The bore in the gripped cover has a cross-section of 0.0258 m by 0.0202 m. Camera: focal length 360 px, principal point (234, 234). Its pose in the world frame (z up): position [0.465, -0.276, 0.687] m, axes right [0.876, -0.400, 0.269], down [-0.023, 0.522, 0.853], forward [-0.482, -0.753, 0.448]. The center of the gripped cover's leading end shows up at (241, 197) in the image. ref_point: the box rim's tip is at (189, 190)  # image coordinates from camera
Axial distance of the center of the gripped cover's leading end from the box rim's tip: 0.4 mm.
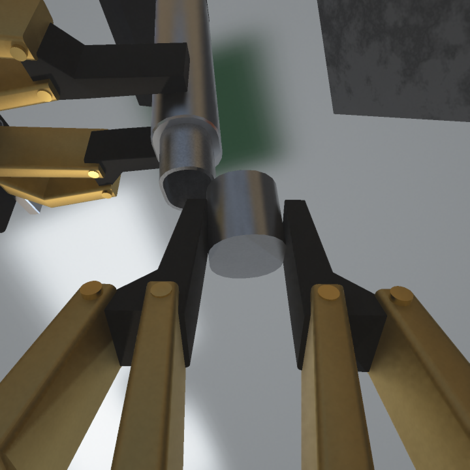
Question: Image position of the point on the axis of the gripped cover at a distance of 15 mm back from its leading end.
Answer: (244, 234)
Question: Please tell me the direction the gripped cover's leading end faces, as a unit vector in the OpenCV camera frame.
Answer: [-0.07, -0.85, 0.51]
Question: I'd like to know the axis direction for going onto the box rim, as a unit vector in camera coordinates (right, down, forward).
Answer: [-0.09, -0.85, 0.51]
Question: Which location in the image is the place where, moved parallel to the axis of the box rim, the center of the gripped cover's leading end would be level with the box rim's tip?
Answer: (241, 196)
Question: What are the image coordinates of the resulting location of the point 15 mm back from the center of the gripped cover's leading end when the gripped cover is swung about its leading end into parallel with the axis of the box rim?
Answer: (245, 234)
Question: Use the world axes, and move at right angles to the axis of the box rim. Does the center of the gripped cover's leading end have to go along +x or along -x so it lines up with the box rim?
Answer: -x
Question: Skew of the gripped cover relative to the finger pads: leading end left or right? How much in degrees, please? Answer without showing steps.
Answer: 6° left
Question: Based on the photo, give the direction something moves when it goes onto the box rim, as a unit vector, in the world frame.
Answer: [-0.31, -0.80, -0.52]
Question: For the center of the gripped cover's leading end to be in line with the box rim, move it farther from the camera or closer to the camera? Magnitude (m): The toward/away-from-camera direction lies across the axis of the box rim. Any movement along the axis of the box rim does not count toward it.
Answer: 0.0057 m closer
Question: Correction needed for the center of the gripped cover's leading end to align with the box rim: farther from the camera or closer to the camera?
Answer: Closer
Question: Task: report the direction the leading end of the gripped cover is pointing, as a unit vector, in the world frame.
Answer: [-0.29, -0.81, -0.52]
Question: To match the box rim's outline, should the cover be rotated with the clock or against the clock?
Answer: against
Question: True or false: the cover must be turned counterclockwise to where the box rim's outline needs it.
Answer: True
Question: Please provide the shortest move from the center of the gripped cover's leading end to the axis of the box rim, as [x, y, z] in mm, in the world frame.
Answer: [-12.6, 10.5, -8.5]
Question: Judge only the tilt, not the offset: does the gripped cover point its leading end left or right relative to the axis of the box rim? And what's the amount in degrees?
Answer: 1° right
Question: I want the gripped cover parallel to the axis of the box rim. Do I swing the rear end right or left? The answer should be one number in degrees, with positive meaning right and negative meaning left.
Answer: 1
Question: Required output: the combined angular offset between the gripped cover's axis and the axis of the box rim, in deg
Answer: 1
